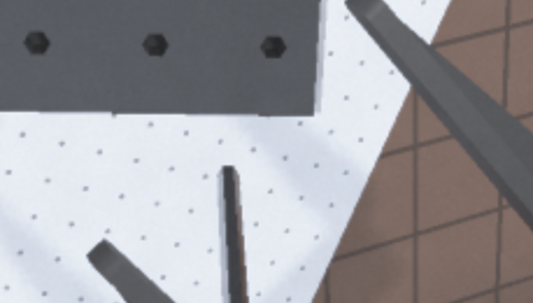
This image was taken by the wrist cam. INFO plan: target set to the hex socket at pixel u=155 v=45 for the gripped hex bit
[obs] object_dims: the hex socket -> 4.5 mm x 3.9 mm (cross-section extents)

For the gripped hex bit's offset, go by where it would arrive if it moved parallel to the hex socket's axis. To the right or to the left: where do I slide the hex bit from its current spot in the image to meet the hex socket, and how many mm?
To the left, 12.9 mm
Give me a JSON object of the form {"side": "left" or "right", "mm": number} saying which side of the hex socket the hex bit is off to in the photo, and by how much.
{"side": "right", "mm": 12.9}
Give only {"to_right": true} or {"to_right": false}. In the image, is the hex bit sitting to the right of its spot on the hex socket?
{"to_right": true}
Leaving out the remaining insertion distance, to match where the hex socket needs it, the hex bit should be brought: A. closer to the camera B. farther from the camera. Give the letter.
A
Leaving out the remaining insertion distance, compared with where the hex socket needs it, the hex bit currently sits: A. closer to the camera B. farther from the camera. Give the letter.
B
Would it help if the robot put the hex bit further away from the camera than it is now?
No
